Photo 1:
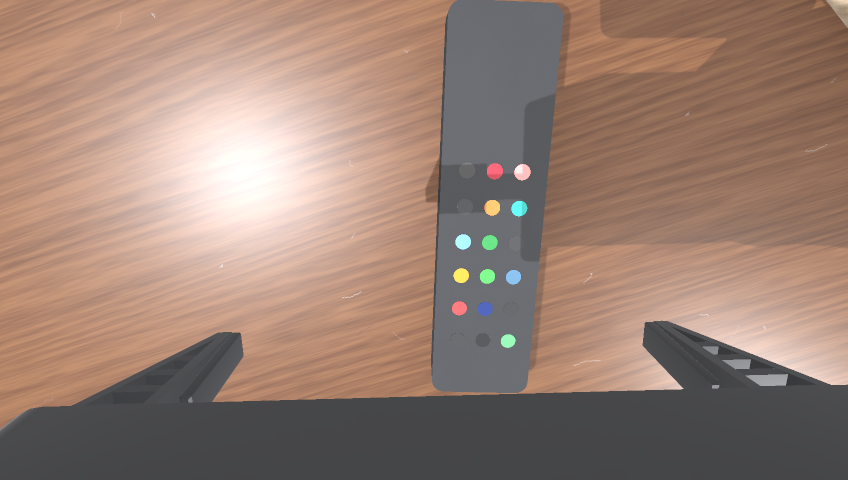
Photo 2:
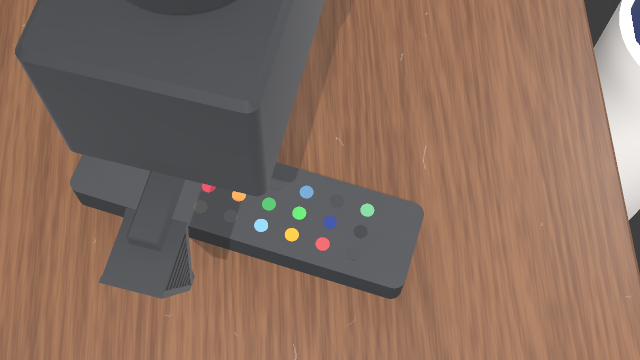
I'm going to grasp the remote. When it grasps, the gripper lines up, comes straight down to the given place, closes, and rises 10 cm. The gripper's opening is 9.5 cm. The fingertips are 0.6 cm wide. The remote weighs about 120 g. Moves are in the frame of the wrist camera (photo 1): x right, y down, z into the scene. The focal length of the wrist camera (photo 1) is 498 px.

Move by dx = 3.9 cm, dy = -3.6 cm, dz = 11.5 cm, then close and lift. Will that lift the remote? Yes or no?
Yes

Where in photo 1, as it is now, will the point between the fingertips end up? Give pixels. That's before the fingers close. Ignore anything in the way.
[517, 212]

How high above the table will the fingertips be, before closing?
0.6 cm
